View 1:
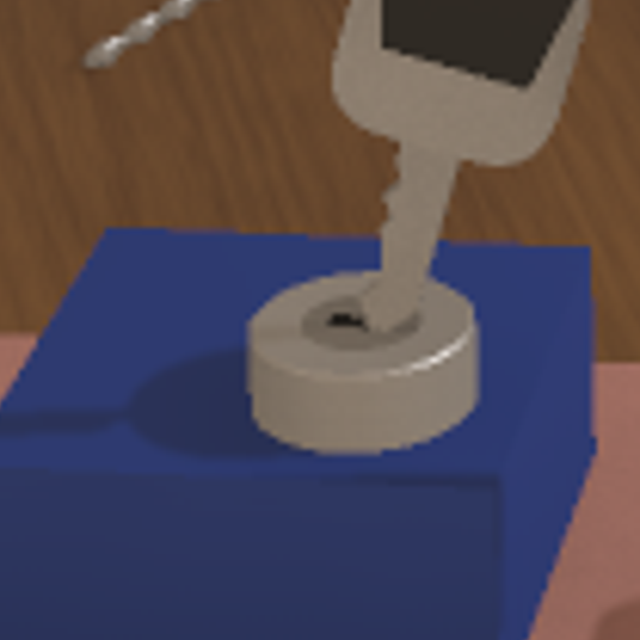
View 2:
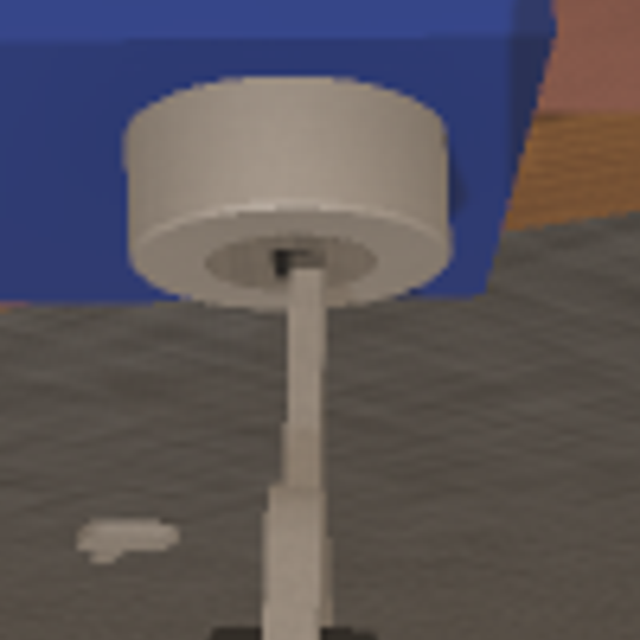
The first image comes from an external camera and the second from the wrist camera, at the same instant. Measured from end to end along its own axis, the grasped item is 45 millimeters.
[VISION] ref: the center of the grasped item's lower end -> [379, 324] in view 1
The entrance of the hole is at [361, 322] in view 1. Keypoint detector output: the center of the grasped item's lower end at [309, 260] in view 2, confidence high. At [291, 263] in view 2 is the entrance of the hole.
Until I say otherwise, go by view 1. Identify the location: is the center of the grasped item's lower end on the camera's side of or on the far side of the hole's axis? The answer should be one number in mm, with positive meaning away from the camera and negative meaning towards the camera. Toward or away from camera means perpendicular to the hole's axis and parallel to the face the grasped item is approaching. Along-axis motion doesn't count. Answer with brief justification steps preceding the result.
View 1: tip at [379, 324], hole at [361, 322]
View 2: tip at [309, 260], hole at [291, 263]
Let g be the gap along the axis, d the offset away from view 1's camera, and s the offset to the right in view 1
s ≈ 1.8 mm
In view 1 it looks -0.4 mm out along the axis: 0.89 g + 0.46 d = -0.4
In view 2 it looks 1.3 mm across the axis (right is positive): -0.97 d - 0.24 s = 1.3
Solving: g = 0.5 mm, d = -1.8 mm
Answer: -1.8
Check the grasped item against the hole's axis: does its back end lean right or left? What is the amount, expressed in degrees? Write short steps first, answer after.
Tip at [379, 324]
20 mm back along its center line: [427, 155]
If it were straight, that would be at [372, 150]
The difference has a component of 54.6 px right
At about 9.85 px/mm, that's 54.6 / 9.85 = 5.5 mm
Its back end leans asin(5.5 / 20) = 16° that way, so its tip points left
Answer: right, 16°
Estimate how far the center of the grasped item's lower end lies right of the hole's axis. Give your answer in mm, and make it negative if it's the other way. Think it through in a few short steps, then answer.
Tip at [379, 324], hole at [361, 322]
Gap along the axis ≈ 0.5 mm
Pushed straight in, it lands at [379, 329]
Its miss has a component of 17.3 px right
Scale that way ≈ 9.74 px/mm
Offset = 17.3 / 9.74 = 1.8 mm
Answer: 1.8
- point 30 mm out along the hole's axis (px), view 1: [351, 60]
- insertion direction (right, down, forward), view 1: [-0.02, 0.95, 0.31]
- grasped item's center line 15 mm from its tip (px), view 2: [305, 446]
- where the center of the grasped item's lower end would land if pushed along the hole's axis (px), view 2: [309, 253]
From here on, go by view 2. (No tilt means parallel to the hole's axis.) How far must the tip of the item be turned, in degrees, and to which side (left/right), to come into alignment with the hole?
3 degrees, left
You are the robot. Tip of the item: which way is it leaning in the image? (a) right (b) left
a
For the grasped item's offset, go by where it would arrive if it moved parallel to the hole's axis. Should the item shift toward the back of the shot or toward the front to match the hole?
Toward the back
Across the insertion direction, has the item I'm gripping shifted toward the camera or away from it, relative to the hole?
It has shifted toward the camera.
